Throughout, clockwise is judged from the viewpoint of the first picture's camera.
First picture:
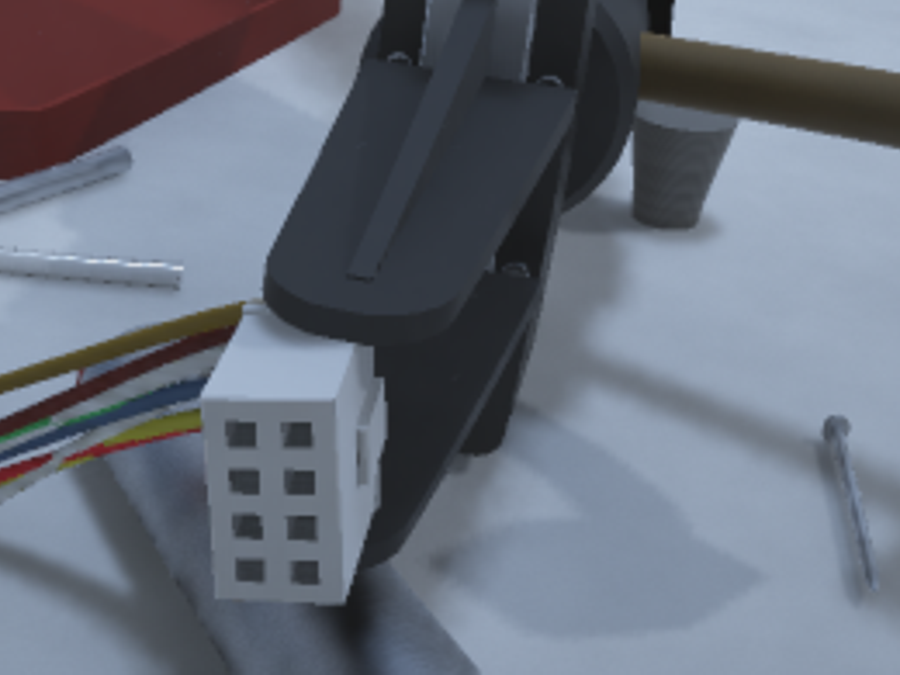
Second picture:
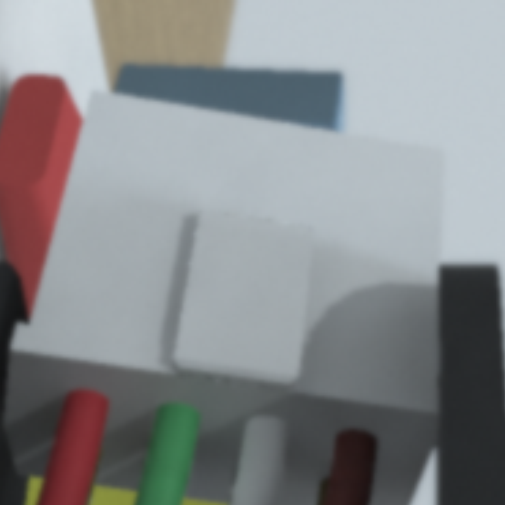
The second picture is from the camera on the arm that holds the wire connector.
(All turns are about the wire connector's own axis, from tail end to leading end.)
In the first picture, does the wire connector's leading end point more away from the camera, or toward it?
toward
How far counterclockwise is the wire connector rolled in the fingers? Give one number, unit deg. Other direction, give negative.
12
